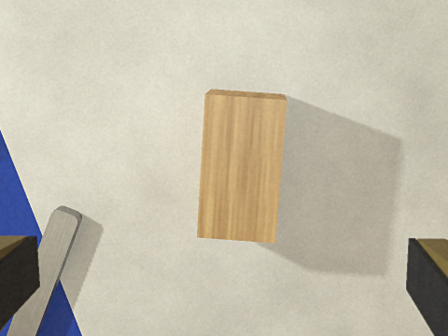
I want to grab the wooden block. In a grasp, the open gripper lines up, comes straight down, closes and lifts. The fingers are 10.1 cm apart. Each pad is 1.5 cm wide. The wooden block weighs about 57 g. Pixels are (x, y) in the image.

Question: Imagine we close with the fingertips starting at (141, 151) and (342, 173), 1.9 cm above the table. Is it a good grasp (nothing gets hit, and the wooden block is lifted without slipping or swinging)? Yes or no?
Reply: Yes
